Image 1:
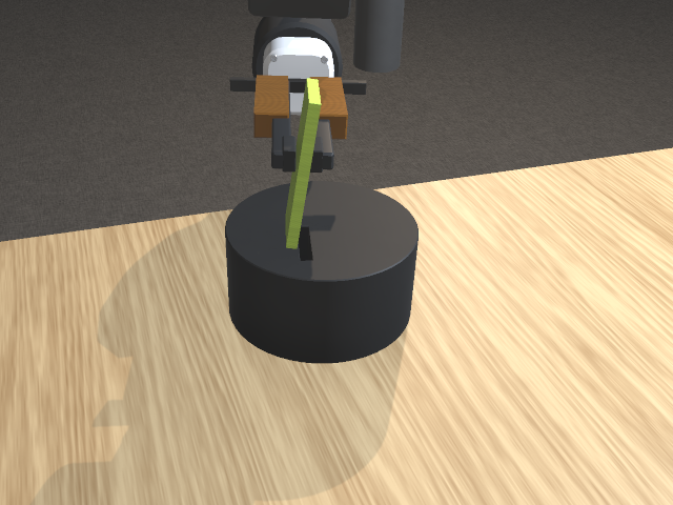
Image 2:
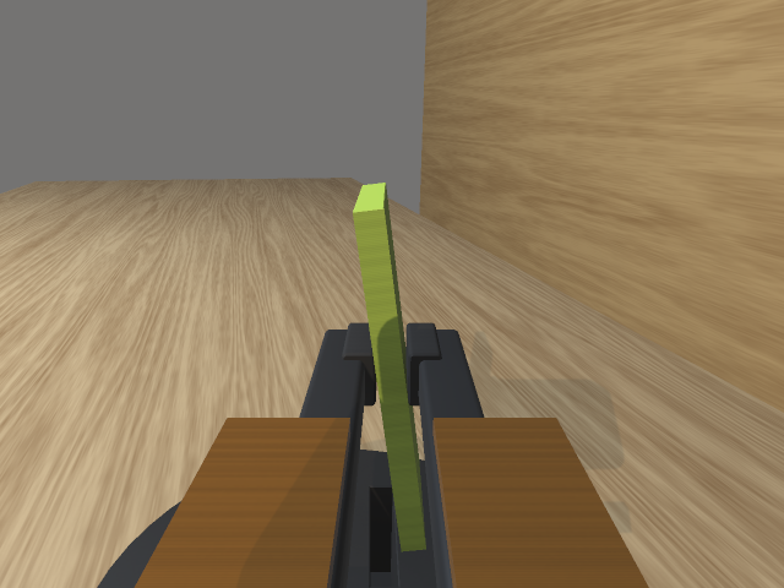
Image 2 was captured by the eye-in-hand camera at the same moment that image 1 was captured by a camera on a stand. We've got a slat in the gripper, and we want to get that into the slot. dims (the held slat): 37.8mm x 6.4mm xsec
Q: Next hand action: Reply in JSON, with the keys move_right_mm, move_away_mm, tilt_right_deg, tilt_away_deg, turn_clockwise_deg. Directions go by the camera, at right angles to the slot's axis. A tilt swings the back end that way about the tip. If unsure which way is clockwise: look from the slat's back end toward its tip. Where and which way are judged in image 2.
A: {"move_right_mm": -7.9, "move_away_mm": -2.6, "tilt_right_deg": 8, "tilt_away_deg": 1, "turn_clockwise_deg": -2}
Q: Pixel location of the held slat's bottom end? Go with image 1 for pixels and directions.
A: (291, 231)
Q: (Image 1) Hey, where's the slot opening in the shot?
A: (304, 242)
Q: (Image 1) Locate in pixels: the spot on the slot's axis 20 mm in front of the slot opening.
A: (304, 213)
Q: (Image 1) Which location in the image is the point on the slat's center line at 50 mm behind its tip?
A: (303, 155)
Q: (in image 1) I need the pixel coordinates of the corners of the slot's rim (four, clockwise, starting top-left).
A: (296, 226), (308, 226), (312, 260), (300, 260)
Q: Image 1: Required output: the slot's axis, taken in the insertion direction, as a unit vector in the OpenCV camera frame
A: [-0.03, 0.84, 0.54]
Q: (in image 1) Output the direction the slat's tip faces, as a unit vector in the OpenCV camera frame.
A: [-0.17, 0.84, 0.51]
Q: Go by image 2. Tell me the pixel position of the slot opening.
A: (382, 530)
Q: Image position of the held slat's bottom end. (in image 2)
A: (411, 499)
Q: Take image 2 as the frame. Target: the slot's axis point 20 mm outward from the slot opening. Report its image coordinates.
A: (383, 472)
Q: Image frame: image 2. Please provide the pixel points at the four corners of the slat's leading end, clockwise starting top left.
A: (399, 459), (419, 457), (426, 549), (401, 552)
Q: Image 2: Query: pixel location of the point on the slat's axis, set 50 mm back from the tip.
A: (390, 341)
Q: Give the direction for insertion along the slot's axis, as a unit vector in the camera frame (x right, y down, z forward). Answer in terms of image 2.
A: [-0.02, 0.95, 0.32]
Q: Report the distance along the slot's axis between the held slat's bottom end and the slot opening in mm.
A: 9.0 mm
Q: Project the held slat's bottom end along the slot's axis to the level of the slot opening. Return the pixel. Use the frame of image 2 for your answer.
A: (410, 524)
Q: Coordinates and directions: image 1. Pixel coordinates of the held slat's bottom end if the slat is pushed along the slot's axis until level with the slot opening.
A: (291, 244)
